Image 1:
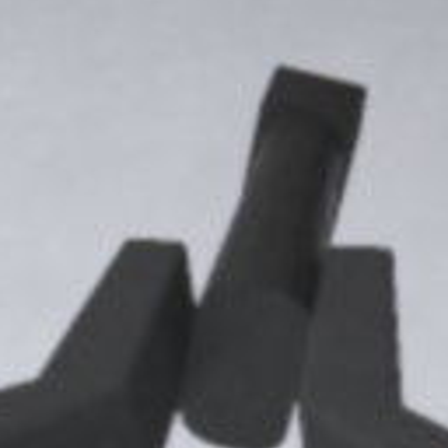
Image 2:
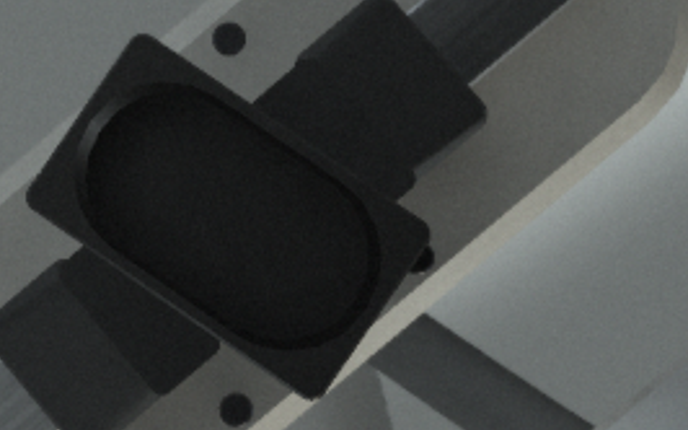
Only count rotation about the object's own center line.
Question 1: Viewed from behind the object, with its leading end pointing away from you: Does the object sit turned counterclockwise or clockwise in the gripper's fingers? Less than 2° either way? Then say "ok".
Clockwise

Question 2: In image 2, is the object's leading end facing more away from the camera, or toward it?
Toward

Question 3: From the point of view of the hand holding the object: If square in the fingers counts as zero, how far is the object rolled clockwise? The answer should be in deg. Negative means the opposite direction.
+15
